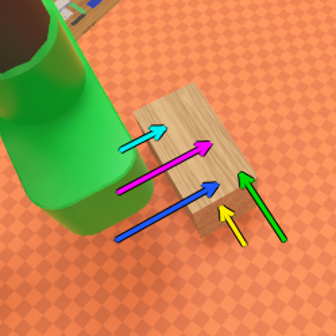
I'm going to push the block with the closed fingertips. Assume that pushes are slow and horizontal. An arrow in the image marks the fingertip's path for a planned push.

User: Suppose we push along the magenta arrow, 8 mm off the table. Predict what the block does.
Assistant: It slides, and turns clockwise by about 25° (seen from above).
